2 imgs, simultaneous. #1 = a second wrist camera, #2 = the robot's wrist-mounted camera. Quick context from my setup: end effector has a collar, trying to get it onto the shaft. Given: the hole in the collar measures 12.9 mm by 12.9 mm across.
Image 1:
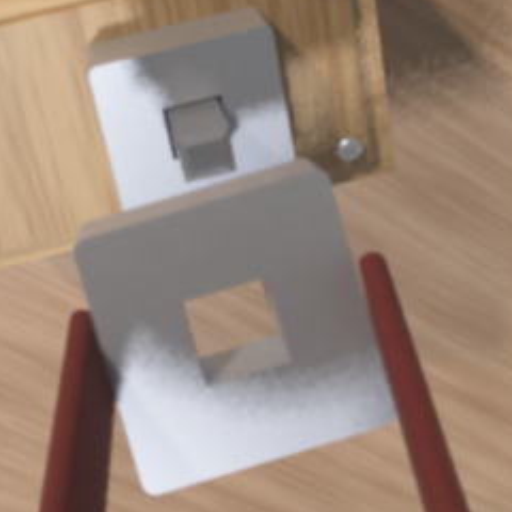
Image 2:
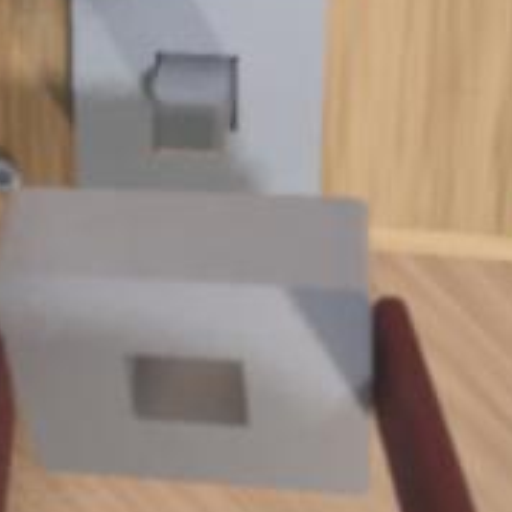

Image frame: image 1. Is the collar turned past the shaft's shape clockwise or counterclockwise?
counterclockwise
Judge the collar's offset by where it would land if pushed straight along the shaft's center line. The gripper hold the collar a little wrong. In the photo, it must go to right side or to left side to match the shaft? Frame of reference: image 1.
Right side
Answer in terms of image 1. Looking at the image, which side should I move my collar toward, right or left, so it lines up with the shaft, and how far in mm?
Right, 5 mm
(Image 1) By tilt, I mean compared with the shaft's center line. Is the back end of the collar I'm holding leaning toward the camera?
Yes.
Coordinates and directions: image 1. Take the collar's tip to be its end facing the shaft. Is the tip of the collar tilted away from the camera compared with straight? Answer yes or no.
yes
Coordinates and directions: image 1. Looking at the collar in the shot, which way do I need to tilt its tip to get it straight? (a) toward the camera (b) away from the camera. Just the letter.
a
